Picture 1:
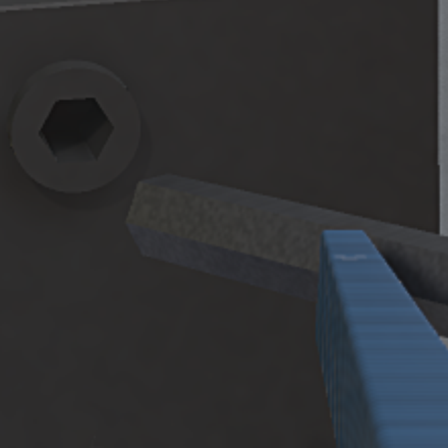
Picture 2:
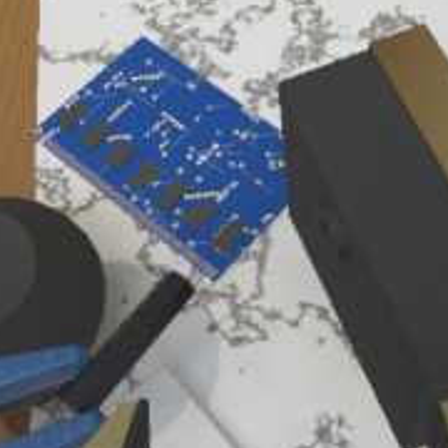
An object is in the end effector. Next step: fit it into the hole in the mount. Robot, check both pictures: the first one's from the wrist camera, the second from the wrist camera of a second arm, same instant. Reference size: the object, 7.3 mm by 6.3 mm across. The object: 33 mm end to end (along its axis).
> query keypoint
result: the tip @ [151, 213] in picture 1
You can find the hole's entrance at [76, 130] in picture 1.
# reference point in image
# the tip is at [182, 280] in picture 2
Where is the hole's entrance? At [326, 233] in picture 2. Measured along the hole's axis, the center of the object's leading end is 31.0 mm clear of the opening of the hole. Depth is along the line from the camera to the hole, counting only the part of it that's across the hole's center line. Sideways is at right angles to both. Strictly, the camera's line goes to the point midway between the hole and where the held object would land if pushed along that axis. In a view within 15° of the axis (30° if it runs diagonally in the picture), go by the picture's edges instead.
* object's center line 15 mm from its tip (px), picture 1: [290, 247]
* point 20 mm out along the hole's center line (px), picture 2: [236, 268]
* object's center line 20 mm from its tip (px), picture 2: [116, 358]
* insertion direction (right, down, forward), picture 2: [0.92, -0.36, 0.15]
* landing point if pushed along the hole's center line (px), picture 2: [326, 224]
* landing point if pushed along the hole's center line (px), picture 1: [77, 88]
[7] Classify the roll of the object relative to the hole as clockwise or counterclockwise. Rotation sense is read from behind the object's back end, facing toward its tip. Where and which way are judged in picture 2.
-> clockwise
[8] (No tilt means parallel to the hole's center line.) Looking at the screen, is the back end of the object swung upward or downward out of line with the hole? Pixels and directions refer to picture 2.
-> downward
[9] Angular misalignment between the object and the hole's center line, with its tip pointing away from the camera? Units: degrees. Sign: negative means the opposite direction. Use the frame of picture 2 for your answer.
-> 22
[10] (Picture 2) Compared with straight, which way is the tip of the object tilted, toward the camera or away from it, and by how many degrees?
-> Away from the camera, 22°
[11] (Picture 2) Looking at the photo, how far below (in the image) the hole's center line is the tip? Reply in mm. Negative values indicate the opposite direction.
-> -1.7
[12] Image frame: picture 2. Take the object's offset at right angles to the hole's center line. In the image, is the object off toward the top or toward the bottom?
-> Top
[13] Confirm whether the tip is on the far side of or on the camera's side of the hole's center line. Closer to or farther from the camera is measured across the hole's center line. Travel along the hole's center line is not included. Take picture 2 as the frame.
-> camera's side
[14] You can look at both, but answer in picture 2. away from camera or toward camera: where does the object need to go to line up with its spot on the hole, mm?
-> away from camera, 4.1 mm
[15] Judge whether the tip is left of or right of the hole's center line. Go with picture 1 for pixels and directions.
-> right
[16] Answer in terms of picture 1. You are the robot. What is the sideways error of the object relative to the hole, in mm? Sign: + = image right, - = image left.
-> +2.2 mm
